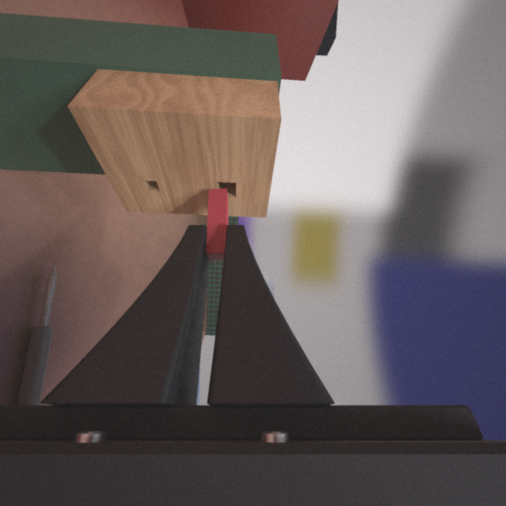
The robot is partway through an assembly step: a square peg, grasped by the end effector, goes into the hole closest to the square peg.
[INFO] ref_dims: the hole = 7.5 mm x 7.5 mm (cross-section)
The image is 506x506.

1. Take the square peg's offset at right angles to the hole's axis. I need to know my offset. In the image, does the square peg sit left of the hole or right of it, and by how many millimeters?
Left of it, 3.0 mm
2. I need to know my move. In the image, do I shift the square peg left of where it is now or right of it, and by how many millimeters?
Right of it, 3.0 mm
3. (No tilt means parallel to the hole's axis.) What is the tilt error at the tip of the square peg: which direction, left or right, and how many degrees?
Left, 4°
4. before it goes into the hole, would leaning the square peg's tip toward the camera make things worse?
yes
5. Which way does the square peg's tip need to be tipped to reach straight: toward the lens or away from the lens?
Away from the lens, by 9°.
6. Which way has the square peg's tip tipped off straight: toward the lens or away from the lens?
Toward the lens, by 9°.
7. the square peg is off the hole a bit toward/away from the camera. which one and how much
away, 2.0 mm
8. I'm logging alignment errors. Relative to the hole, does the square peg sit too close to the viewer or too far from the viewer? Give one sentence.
It sits too far from the viewer.
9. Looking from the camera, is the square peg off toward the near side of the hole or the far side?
Far side
